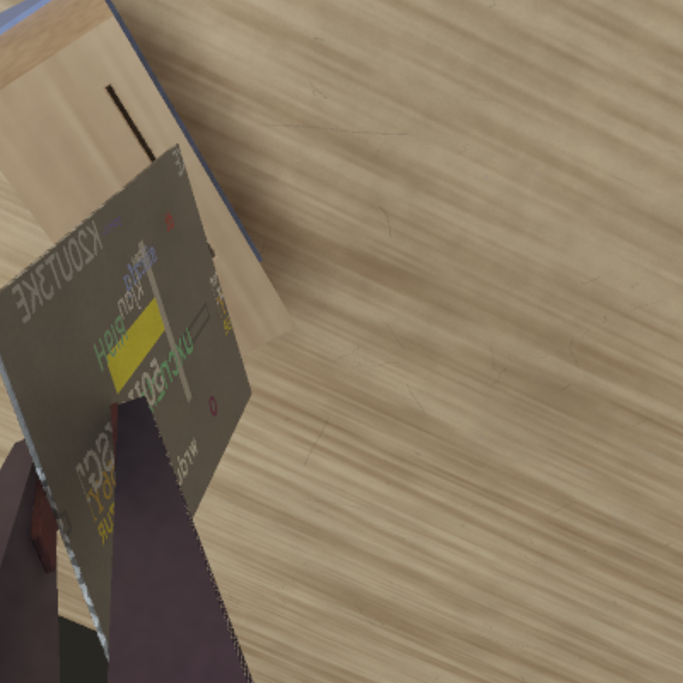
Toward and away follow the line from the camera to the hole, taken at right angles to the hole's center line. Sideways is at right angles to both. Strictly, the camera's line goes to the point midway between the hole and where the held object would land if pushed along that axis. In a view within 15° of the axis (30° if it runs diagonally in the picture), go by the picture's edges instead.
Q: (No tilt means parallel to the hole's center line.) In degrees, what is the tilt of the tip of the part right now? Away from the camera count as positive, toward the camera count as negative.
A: +21°

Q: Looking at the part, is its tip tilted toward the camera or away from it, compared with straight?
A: away

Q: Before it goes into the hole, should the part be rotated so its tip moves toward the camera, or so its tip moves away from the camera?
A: It should be rotated so its tip moves toward the camera.

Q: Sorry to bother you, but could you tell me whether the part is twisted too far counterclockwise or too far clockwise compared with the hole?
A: Clockwise

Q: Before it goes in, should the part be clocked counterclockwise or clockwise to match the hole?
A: counterclockwise

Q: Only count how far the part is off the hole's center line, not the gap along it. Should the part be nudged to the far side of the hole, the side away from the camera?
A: Yes

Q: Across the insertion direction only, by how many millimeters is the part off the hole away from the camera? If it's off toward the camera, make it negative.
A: -1.3 mm

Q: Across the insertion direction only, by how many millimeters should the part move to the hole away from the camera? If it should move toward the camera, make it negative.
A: +1.3 mm

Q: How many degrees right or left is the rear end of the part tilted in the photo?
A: 21° left.

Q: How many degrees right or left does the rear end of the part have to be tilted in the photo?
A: 21° right.

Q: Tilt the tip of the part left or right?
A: Left
